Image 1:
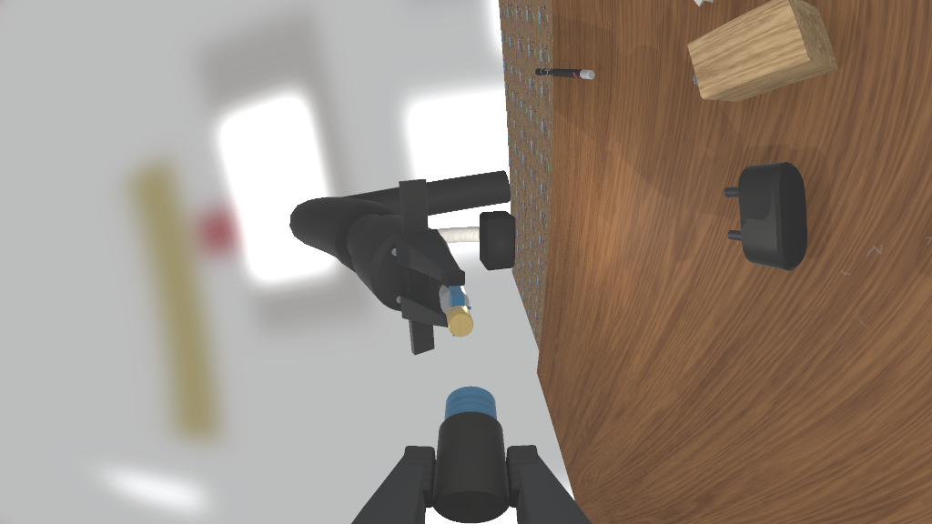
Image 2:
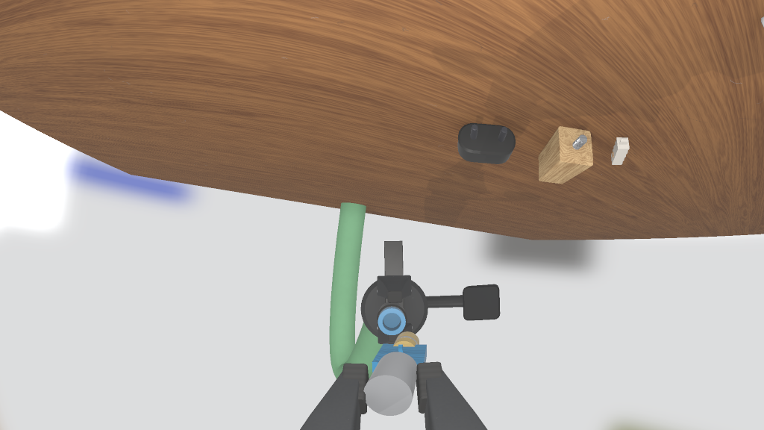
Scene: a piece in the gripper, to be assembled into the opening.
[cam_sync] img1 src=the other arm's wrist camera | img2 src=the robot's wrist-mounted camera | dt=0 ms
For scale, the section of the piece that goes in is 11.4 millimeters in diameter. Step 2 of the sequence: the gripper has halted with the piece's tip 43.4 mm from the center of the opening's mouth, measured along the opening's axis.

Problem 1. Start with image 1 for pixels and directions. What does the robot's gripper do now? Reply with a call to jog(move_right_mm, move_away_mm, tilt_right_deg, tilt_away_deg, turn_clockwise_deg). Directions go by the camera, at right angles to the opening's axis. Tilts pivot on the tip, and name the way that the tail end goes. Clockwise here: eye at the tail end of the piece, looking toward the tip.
jog(4.3, 7.6, 7, -10, 0)
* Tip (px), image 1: (461, 325)
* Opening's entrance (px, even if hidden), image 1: (470, 404)
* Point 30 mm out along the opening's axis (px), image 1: (470, 356)
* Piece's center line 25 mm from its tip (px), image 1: (456, 308)
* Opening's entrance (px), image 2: (391, 321)
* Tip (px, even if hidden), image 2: (407, 342)
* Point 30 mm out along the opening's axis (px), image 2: (391, 329)
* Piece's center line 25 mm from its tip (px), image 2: (400, 361)
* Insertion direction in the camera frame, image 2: [0.03, 0.22, 0.97]
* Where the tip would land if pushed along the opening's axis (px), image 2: (404, 327)
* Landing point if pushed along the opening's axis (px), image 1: (458, 388)
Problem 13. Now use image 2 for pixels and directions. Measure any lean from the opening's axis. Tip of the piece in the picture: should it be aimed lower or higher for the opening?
lower
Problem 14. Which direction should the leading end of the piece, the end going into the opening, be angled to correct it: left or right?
left
